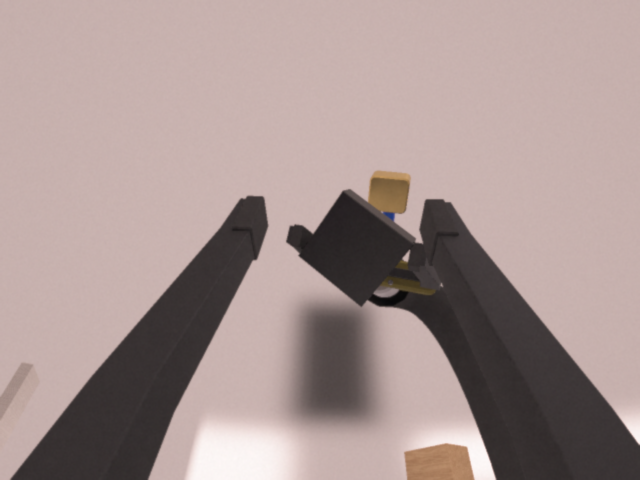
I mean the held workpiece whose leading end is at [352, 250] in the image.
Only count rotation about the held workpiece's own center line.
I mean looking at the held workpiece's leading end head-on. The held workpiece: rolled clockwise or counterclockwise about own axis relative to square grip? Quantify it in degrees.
Clockwise, 30°
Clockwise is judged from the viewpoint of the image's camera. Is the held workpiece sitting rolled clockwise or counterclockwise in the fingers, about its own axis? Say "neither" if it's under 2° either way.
Clockwise
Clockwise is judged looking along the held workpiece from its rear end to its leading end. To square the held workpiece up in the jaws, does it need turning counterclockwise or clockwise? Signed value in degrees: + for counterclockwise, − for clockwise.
-30
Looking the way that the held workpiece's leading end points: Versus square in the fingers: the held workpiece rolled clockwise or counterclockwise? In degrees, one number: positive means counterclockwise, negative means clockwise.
+30
